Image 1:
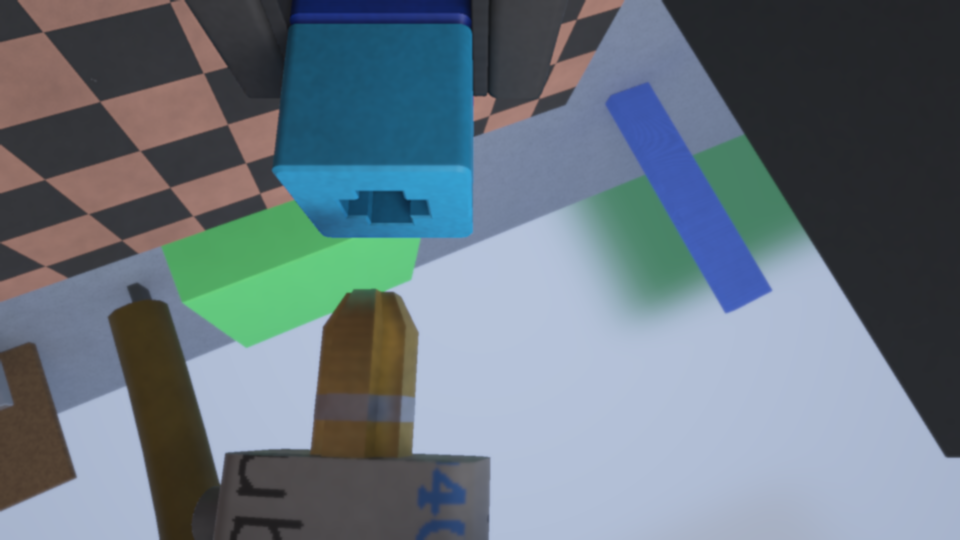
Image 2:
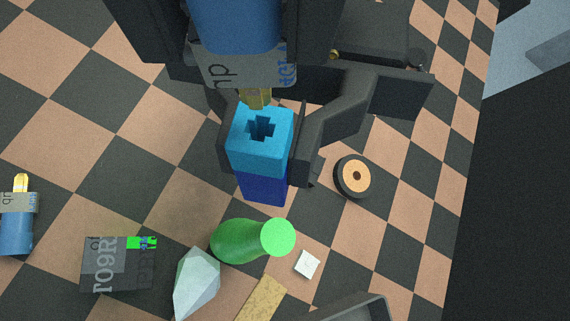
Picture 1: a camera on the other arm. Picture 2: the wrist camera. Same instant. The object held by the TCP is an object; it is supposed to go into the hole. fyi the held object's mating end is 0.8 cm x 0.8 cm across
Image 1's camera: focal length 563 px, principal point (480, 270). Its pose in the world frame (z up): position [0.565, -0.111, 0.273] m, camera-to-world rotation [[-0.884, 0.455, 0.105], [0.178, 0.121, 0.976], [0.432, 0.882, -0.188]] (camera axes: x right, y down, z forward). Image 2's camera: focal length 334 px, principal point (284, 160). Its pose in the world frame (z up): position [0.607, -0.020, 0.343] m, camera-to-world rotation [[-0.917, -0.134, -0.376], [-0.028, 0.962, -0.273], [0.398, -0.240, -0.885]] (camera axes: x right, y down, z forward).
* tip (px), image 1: (374, 294)
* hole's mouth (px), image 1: (385, 209)
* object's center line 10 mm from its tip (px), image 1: (366, 403)
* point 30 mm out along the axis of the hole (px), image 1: (368, 525)
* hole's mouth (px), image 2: (259, 127)
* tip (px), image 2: (258, 103)
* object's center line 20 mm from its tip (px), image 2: (248, 53)
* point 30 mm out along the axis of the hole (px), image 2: (249, 58)
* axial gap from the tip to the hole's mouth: 10 mm
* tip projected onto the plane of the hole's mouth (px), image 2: (260, 121)
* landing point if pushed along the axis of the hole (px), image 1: (379, 200)

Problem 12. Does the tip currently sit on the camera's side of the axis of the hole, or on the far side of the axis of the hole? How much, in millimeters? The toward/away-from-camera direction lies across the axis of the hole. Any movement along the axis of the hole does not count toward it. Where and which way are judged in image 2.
2 mm to the far side

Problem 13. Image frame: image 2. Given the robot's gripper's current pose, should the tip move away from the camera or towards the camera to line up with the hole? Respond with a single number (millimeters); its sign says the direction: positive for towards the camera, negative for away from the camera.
2

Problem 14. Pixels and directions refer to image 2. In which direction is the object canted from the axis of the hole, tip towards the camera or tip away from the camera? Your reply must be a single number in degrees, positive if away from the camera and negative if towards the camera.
1

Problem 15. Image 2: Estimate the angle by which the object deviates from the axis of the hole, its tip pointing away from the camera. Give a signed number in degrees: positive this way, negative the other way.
1

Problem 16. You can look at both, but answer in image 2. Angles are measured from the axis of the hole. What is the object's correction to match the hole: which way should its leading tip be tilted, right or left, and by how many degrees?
Left, 2 degrees

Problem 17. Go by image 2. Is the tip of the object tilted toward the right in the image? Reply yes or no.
yes

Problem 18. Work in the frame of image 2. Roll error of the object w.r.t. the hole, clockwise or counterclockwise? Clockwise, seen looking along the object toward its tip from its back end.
counterclockwise

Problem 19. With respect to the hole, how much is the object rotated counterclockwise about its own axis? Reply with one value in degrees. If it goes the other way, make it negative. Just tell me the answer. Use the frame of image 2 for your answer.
12
